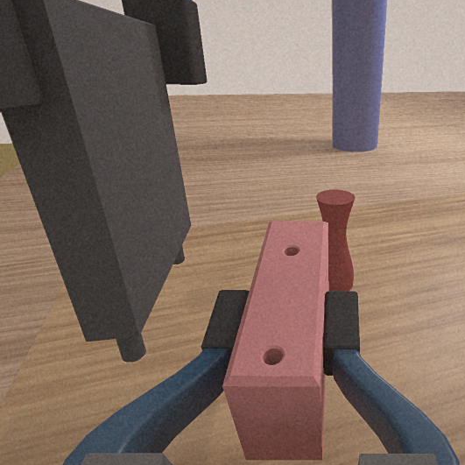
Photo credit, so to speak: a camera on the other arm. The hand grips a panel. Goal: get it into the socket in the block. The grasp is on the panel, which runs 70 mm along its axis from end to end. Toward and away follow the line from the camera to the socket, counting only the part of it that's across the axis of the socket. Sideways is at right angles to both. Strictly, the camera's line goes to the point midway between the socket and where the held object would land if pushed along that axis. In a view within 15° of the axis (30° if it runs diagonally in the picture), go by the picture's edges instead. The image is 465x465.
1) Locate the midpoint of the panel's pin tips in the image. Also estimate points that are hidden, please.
[160, 300]
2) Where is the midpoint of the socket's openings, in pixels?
[283, 294]
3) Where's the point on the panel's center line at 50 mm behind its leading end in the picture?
[115, 114]
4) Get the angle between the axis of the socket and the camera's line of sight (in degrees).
45°
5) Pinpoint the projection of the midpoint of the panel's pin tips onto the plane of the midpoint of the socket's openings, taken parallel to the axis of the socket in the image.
[165, 314]
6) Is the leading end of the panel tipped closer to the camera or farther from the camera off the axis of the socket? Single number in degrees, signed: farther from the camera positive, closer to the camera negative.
-10
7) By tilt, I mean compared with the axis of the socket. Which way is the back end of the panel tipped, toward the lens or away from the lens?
Away from the lens
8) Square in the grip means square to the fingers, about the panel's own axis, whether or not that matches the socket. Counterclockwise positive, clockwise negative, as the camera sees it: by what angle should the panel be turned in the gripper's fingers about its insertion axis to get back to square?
-11°
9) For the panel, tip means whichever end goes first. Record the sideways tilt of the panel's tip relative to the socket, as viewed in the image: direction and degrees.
Left, 4°
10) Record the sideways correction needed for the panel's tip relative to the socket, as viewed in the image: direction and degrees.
Right, 4°
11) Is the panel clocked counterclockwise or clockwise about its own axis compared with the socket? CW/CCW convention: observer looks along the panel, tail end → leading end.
Counterclockwise
